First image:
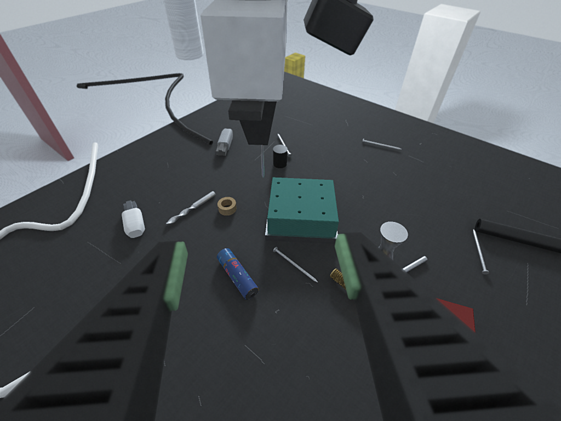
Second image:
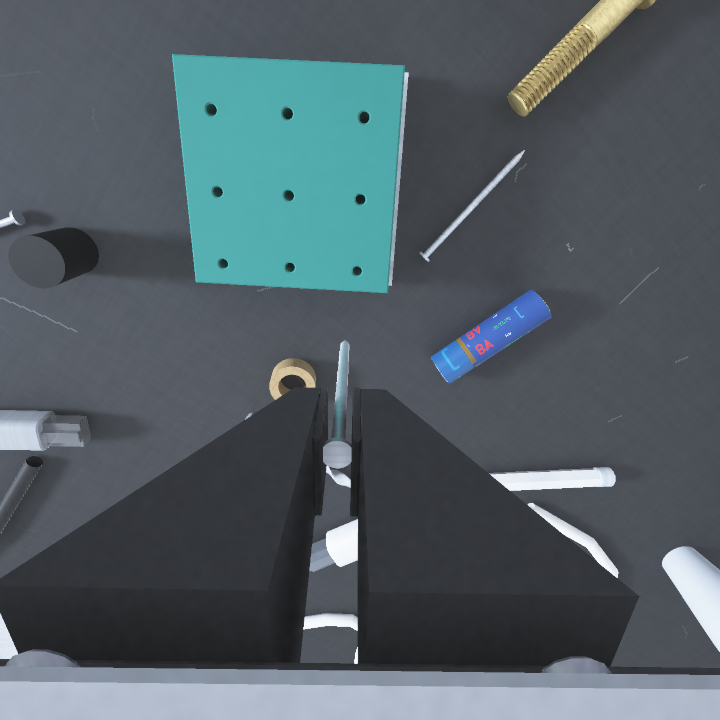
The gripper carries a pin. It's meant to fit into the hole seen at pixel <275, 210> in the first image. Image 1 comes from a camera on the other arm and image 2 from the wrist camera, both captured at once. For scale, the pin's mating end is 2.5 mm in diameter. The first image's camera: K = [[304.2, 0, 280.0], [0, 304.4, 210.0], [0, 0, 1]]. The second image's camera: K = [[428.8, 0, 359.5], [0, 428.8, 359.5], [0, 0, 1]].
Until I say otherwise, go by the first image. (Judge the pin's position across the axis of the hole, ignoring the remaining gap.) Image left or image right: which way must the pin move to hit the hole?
Image right
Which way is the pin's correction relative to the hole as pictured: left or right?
Right
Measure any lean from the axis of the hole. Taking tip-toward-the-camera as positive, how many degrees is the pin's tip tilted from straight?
-3 degrees
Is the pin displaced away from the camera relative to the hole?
Yes
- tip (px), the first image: (263, 178)
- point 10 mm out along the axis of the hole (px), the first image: (275, 202)
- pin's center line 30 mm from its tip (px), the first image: (262, 149)
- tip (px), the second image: (345, 340)
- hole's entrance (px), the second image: (357, 271)
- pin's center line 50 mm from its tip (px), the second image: (337, 446)
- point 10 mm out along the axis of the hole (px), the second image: (355, 277)
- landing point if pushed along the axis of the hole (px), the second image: (352, 303)
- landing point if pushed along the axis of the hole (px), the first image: (263, 209)
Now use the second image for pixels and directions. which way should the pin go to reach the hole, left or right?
right
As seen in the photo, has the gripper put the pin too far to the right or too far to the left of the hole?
It has put it too far to the left.
